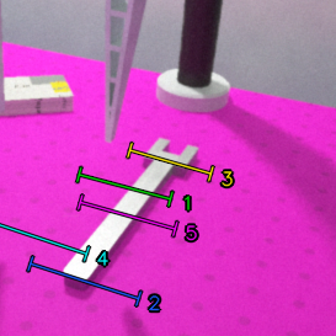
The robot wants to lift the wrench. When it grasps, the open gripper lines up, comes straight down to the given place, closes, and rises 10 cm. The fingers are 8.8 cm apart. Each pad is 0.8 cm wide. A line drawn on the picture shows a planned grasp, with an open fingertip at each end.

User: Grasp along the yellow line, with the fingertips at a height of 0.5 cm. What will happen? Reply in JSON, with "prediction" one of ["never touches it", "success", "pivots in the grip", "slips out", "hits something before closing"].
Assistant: {"prediction": "pivots in the grip"}
